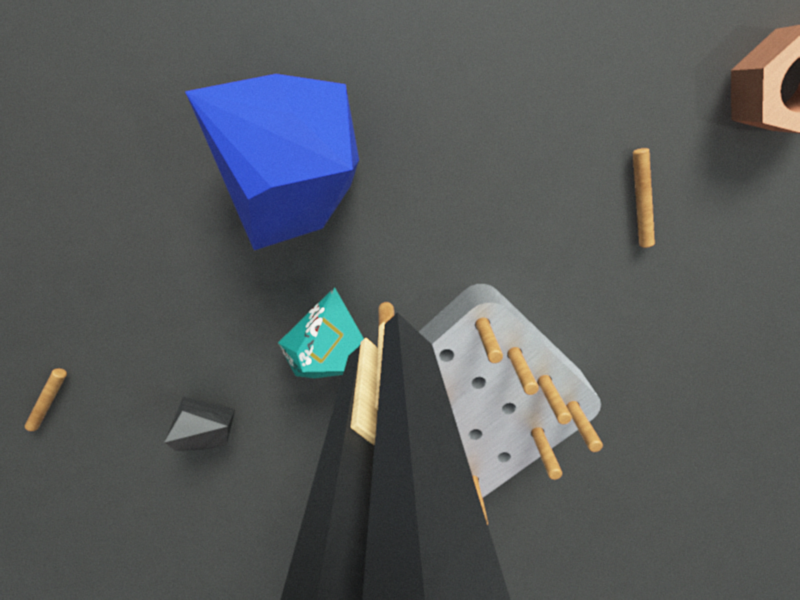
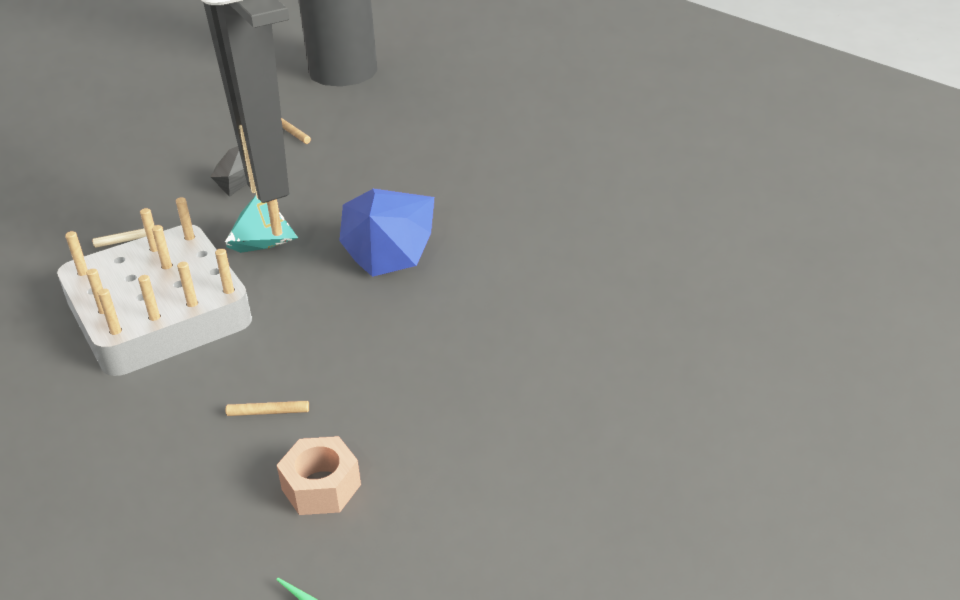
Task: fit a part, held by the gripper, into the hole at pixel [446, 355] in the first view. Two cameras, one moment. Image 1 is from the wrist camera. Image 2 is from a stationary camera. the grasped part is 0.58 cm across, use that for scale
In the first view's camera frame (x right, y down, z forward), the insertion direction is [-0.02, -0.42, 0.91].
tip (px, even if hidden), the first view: (386, 308)
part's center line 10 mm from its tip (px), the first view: (386, 320)
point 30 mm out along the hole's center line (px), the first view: (455, 397)
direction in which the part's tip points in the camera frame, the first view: [-0.05, -0.40, 0.92]
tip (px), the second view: (277, 233)
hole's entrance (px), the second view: (215, 271)
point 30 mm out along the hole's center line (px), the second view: (205, 228)
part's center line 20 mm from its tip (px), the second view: (272, 204)
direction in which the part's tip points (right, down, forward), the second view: [0.01, 0.77, 0.64]
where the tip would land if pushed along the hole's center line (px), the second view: (280, 251)
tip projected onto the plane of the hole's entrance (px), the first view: (386, 295)
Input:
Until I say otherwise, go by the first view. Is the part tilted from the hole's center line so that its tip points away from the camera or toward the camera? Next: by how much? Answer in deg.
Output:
away, 1°
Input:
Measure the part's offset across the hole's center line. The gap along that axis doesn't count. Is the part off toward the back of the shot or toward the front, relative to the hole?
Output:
Toward the front
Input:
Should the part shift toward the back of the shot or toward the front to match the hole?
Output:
Toward the back
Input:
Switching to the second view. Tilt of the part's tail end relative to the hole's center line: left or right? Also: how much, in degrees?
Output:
0°
